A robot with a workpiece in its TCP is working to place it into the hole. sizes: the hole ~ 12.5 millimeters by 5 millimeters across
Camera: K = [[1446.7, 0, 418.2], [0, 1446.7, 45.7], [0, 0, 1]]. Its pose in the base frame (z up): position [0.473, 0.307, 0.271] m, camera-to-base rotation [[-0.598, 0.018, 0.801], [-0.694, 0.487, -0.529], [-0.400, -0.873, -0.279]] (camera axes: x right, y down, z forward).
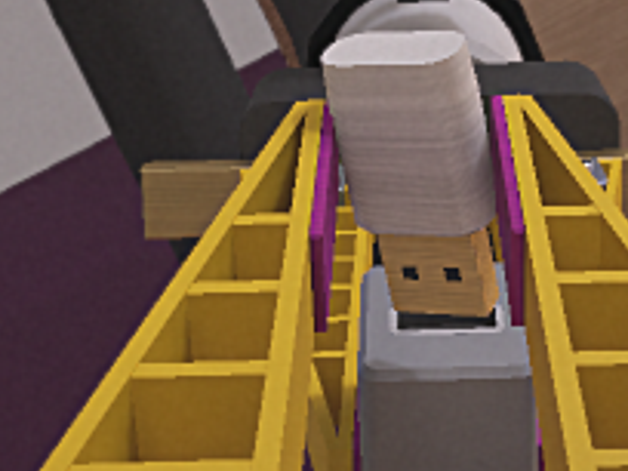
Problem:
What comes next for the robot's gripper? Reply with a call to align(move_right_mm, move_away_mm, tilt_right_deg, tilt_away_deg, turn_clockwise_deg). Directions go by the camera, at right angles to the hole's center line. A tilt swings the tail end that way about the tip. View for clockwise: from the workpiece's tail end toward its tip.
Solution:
align(-0.1, 10.3, 9, 2, -22)
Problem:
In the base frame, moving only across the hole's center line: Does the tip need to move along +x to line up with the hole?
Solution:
yes
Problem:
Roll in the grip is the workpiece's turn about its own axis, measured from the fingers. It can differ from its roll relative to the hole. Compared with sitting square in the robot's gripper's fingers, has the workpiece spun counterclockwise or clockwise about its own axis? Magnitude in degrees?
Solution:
clockwise, 22°
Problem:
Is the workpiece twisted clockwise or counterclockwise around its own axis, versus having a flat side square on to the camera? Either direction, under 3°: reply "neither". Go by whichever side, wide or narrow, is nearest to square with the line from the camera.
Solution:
clockwise
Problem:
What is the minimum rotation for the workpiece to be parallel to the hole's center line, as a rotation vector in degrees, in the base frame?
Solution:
[8, -5, 1]
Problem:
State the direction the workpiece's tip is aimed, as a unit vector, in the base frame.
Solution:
[0.21, 0.11, -0.97]
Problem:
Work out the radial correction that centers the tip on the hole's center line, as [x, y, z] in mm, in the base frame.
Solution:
[7.6, -6.9, 0.6]
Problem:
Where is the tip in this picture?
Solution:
(446, 304)
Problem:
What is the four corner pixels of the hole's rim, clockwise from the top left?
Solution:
(396, 309), (494, 307), (497, 328), (396, 331)
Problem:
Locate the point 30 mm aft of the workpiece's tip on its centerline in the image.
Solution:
(398, 74)
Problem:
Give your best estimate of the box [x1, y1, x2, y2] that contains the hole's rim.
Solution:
[396, 307, 497, 331]
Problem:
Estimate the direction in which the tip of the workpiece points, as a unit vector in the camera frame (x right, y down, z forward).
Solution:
[0.18, 0.91, 0.38]
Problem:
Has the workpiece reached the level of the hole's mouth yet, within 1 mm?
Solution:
no
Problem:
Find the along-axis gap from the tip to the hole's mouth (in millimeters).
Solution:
8 mm
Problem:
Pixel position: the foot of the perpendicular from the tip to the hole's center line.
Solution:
(445, 260)
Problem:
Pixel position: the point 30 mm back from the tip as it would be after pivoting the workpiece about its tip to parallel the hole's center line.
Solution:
(442, 66)
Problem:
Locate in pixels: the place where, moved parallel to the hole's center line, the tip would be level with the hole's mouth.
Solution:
(448, 365)
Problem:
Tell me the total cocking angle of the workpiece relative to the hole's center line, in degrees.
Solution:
9°
